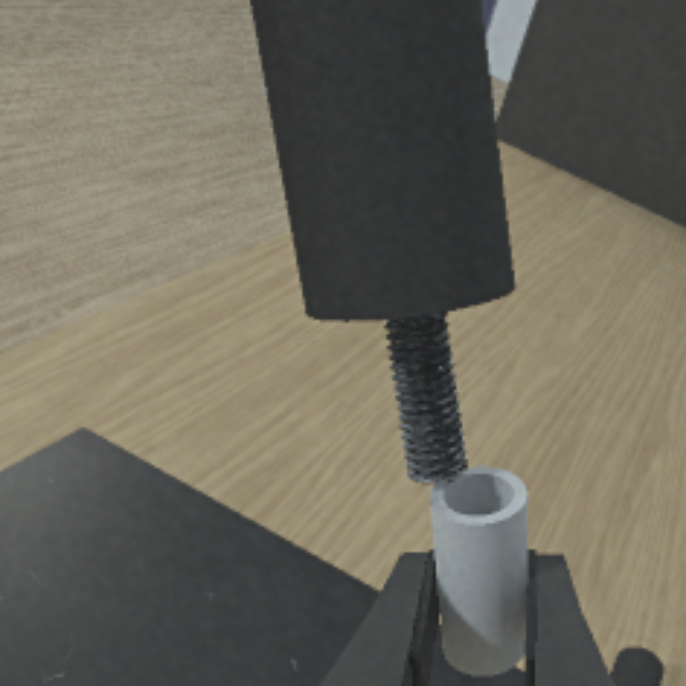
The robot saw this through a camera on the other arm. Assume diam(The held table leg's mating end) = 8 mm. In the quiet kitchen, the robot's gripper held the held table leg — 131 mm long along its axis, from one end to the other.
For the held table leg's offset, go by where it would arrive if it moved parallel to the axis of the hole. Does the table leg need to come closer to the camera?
Yes.
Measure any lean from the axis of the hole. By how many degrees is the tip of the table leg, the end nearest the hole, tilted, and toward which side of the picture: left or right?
4.3° to the right
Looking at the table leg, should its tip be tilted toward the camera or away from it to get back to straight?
away
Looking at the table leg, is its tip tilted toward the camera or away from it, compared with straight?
toward
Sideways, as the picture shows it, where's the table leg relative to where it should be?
Too far left
